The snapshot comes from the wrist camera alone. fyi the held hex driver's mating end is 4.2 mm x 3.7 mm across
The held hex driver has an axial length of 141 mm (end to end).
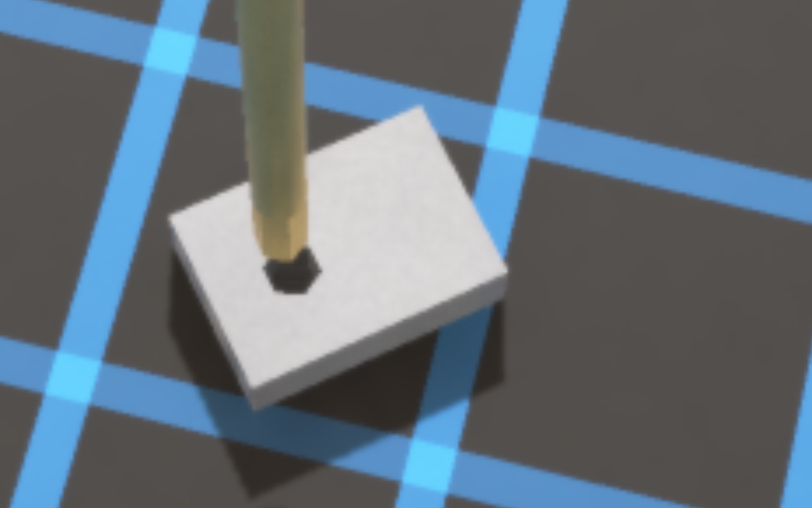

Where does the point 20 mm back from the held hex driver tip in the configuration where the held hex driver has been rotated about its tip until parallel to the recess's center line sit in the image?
(277, 142)
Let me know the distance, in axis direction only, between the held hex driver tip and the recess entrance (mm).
10 mm
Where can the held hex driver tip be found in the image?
(280, 238)
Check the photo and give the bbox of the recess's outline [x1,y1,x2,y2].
[264, 244, 320, 294]
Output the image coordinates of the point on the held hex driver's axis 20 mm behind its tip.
(276, 143)
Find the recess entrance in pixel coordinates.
(292, 269)
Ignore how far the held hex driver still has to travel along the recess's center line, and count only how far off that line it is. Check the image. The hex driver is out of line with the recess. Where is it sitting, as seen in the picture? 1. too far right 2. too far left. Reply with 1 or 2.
2
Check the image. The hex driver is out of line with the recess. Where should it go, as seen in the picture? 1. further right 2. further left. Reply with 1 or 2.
1
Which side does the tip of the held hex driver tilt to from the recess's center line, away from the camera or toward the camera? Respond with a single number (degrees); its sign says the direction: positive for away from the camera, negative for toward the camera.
0
